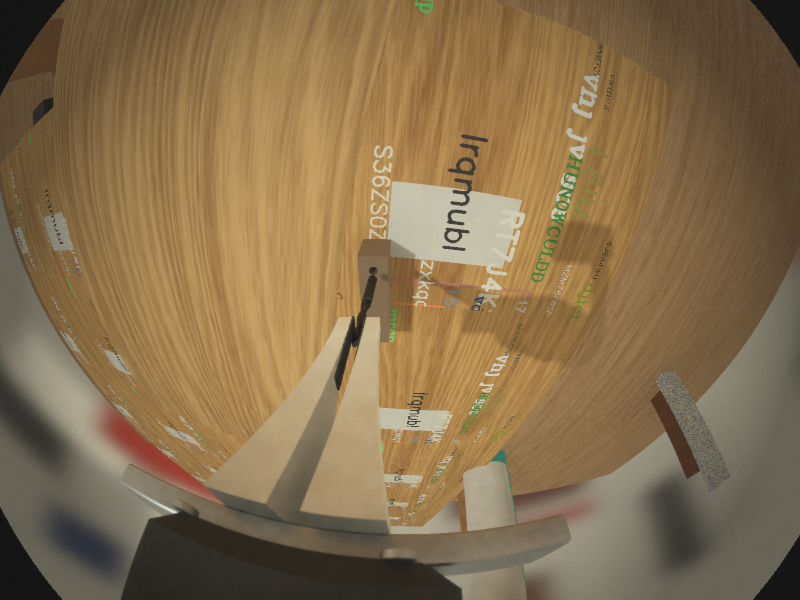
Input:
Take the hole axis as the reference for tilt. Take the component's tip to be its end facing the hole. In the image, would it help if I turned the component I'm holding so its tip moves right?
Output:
No
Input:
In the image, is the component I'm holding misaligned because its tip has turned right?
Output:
Yes
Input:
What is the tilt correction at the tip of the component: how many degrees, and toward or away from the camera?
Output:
8° toward the camera
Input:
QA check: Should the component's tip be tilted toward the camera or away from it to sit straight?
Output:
The tip should be tilted 8° toward the camera.
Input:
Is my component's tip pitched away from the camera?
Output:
Yes.
